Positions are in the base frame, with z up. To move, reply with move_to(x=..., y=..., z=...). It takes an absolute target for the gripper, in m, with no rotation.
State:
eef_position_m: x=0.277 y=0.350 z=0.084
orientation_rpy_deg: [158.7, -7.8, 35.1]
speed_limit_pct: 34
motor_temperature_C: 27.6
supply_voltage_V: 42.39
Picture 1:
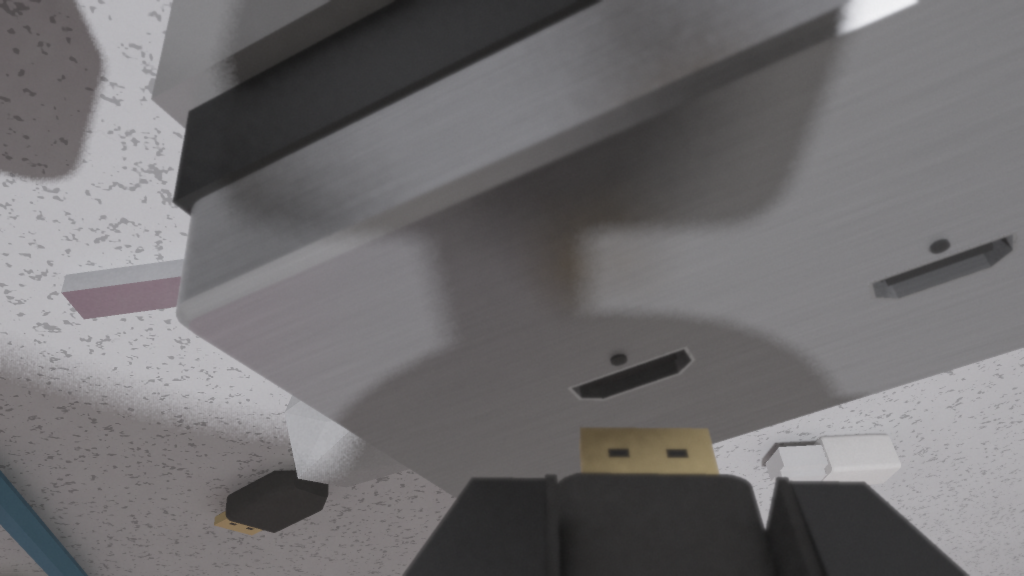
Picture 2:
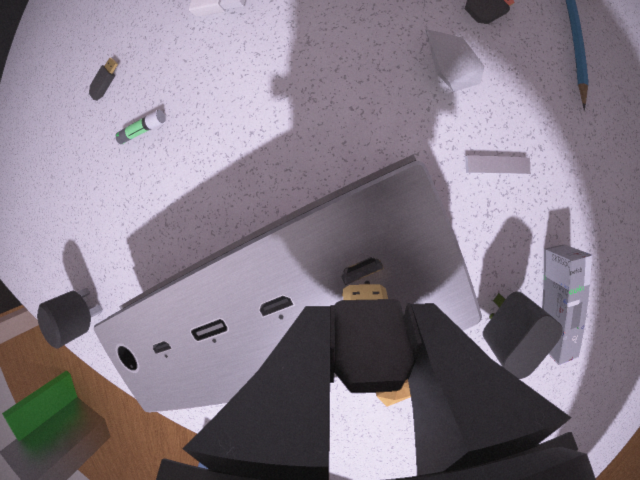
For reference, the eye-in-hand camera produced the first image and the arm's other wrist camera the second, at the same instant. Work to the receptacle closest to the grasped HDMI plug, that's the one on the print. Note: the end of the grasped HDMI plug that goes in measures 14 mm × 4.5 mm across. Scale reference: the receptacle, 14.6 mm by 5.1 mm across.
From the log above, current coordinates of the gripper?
x=0.277 y=0.350 z=0.084
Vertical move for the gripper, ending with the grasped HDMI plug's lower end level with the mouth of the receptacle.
move_to(x=0.277, y=0.350, z=0.074)
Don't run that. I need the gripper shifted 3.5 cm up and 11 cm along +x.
move_to(x=0.387, y=0.350, z=0.119)
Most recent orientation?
[158.7, -7.8, 35.1]
